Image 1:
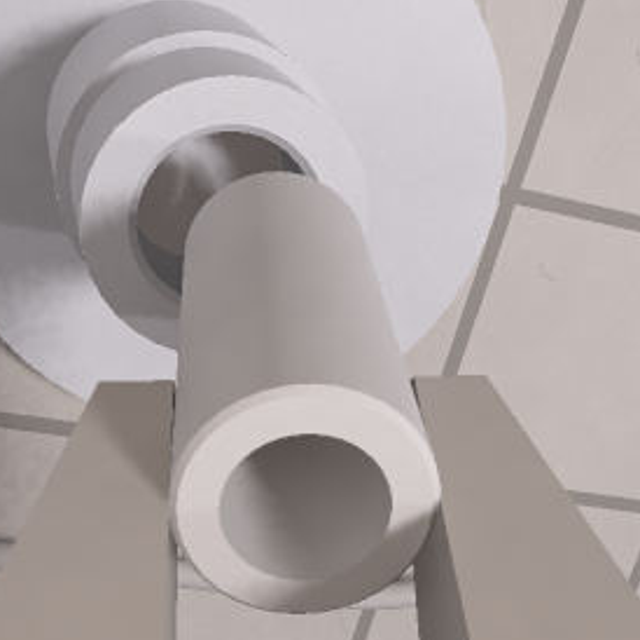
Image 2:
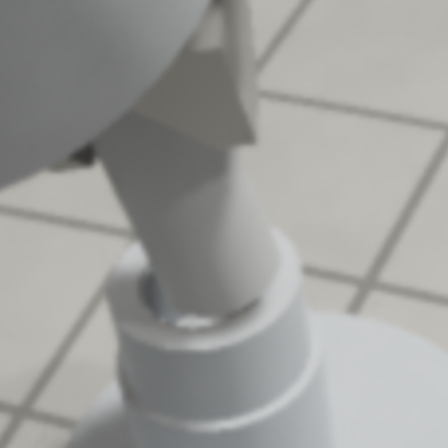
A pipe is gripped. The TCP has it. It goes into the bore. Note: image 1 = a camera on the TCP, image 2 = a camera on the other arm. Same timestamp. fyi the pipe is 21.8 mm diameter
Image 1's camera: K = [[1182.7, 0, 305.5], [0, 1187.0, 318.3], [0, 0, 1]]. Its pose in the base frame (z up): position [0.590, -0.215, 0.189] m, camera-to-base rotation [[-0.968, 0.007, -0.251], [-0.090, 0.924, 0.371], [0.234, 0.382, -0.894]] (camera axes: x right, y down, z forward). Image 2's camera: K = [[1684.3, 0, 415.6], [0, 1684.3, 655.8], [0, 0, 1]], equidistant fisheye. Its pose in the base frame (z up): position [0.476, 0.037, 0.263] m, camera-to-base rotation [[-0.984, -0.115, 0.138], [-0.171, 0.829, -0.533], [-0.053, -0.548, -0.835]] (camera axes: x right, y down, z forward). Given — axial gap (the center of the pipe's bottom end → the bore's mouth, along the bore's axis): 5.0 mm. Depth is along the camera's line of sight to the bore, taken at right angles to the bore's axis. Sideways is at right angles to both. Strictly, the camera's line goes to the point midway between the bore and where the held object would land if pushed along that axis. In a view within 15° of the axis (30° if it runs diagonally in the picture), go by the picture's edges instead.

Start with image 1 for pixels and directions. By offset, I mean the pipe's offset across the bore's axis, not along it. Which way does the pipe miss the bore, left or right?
right

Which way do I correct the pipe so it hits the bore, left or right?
left

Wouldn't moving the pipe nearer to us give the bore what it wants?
Yes

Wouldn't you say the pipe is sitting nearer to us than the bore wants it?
No
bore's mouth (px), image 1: (228,222)
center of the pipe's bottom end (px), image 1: (275,259)
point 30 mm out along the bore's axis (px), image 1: (281,316)
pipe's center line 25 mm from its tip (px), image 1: (287,353)
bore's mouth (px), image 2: (202,279)
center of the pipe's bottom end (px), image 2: (221,272)
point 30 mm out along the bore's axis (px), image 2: (177,153)
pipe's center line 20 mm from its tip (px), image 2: (186,191)
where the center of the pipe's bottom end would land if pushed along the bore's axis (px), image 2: (225,292)
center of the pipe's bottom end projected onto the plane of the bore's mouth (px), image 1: (267,245)

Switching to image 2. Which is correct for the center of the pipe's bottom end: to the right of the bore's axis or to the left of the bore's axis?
right

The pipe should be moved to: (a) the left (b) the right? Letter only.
a
